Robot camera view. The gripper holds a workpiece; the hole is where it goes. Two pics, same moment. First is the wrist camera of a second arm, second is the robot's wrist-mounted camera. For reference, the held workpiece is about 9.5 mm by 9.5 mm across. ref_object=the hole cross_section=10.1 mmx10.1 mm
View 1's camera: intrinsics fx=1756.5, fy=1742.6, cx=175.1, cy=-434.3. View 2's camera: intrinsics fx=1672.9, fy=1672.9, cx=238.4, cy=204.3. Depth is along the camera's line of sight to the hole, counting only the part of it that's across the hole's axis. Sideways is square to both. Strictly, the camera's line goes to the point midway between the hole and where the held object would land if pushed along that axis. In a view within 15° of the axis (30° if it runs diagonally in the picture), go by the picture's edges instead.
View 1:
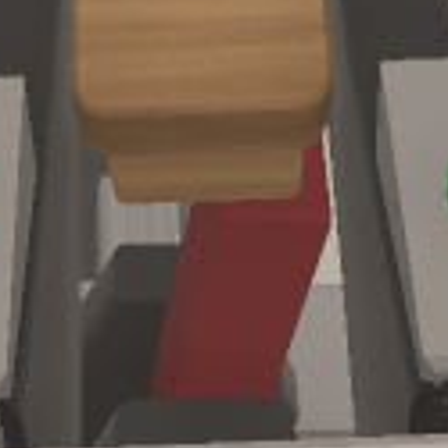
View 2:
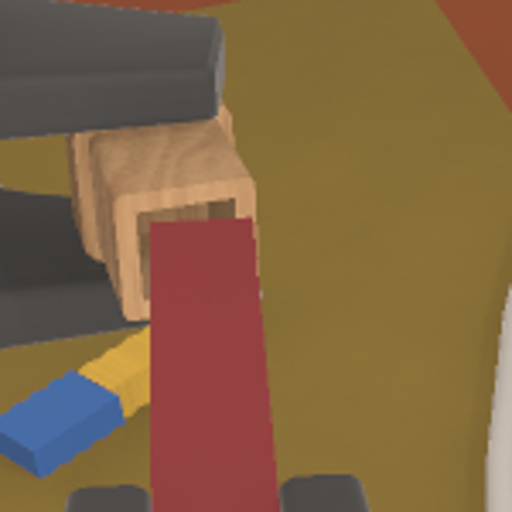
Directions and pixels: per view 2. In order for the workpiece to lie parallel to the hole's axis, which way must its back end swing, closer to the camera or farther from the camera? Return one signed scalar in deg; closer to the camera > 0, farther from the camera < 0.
4

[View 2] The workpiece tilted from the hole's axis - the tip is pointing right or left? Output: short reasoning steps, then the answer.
Tip at [203, 257]
30 mm back along its center line: [214, 488]
If it were straight, that would be at [288, 436]
The difference has a component of 90.0 px left
At about 12.84 px/mm, that's 90.0 / 12.84 = 7.0 mm
Its back end leans asin(7.0 / 30) = 13° that way, so its tip points right
=> Right

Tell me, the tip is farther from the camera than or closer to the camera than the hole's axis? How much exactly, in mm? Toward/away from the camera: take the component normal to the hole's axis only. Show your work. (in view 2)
View 2: tip at [203, 257], hole at [188, 250]
View 1: tip at [271, 164], hole at [203, 109]
Let g be the gap along the axis, d the offset away from view 2's camera, and s the offset to the right in view 2
s ≈ 1.0 mm
In view 2 it looks 1.2 mm out along the axis: 0.51 g + 0.86 d = 1.2
In view 1 it looks 5.5 mm across the axis (right is positive): -0.95 d + 0.32 s = 5.5
Solving: g = 11.5 mm, d = -5.5 mm
=> 5.5 mm closer

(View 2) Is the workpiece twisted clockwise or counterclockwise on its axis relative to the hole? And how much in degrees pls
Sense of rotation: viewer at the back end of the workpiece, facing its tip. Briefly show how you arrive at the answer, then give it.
Across its tip, its midline runs from [158, 259] to [248, 255]
Matched to the hole, that would run from [158, 259] to [248, 255]
So it's rolled about 0°
=> 0°
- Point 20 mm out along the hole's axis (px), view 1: [207, 188]
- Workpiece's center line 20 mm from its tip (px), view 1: [239, 278]
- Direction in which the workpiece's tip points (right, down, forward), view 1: [0.11, -0.75, -0.66]
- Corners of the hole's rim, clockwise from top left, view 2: [135, 213], [235, 197], [239, 285], [143, 301]
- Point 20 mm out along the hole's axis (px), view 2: [236, 351]
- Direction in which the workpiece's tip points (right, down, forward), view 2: [-0.05, -0.58, 0.81]
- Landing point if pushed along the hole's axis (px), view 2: [177, 202]
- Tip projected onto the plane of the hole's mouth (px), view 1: [274, 116]

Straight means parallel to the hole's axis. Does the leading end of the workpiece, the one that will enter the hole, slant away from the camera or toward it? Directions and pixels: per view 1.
away

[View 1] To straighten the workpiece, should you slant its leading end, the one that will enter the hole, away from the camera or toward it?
toward

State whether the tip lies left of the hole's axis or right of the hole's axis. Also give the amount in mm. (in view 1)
5.5 mm right

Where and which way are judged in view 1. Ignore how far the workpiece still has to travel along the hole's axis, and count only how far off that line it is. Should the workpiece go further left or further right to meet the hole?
left
